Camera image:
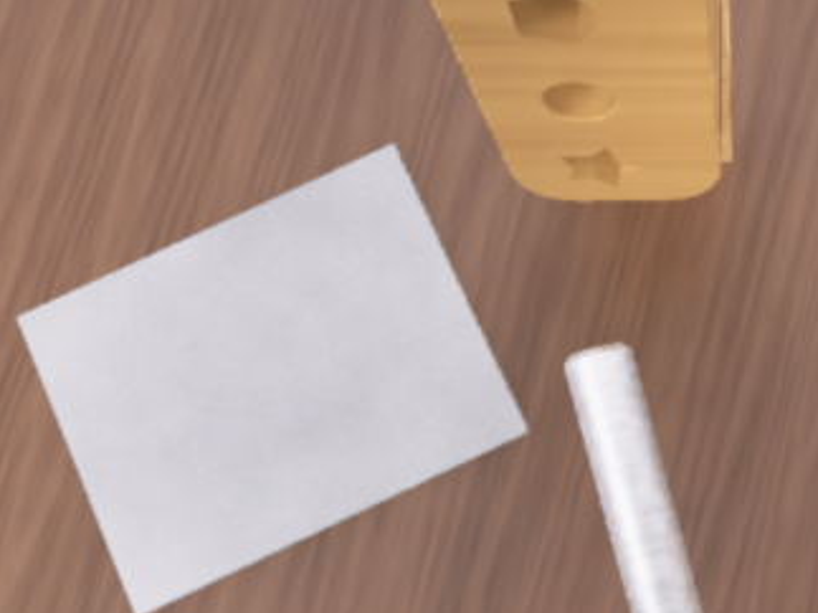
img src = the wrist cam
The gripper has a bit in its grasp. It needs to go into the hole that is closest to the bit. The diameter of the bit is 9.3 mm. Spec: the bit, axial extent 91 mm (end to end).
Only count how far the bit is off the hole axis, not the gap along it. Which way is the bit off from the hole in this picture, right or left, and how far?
Right, 3.1 mm
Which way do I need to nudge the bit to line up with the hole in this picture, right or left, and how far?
Left, 3.1 mm
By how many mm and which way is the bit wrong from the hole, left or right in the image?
3.1 mm right
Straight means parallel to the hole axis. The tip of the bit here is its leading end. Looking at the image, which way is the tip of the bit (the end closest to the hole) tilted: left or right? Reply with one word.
left
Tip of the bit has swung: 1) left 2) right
1
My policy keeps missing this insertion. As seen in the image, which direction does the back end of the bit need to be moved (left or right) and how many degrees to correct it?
Left, 17 degrees
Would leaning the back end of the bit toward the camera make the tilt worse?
No
